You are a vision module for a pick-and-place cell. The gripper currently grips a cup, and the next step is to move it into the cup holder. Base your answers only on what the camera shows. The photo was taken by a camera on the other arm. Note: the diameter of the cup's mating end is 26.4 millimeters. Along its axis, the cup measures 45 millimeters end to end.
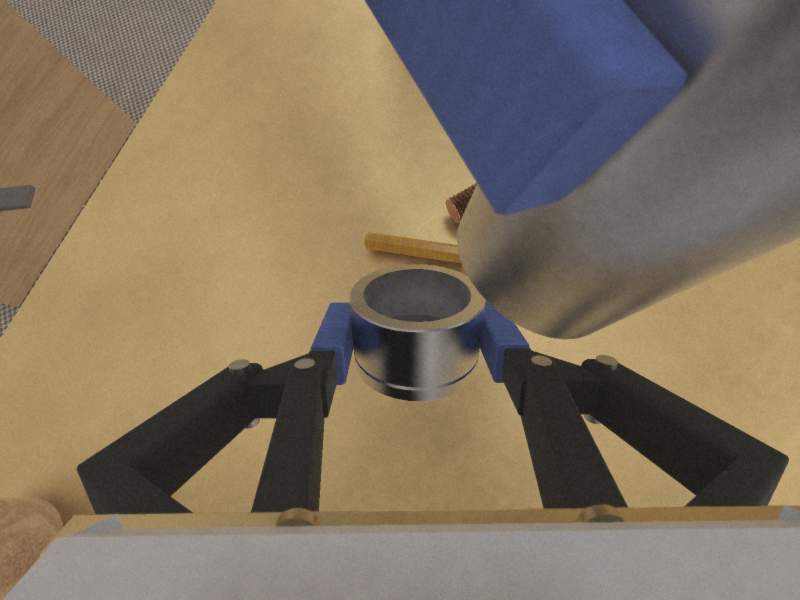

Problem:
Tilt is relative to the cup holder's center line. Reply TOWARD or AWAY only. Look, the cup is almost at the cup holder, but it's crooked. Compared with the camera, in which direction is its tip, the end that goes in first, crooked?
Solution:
AWAY

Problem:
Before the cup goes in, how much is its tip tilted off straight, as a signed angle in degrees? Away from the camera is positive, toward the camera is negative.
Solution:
+24°

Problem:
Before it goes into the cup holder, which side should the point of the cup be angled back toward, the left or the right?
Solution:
It should be angled back toward the right.

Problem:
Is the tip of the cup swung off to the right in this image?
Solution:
No.

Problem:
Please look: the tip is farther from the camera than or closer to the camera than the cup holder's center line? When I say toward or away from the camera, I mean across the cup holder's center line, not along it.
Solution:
closer

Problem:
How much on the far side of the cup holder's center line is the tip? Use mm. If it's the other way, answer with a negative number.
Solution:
-42.2

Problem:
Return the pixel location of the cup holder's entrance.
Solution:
[417, 292]

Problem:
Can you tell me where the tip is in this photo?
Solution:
[535, 261]

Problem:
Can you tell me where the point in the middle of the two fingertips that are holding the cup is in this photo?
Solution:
[714, 133]

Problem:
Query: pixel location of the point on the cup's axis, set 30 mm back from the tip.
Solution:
[729, 63]

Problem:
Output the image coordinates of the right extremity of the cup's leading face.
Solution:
[608, 286]

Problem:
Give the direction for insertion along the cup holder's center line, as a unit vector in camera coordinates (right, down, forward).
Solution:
[0.01, 0.86, 0.50]

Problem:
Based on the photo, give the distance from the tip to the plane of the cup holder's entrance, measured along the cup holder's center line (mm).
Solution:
30.5 mm

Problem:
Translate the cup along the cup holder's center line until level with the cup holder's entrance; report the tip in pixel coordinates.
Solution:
[508, 405]

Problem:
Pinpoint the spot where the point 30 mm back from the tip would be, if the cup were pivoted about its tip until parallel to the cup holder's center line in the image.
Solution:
[581, 21]
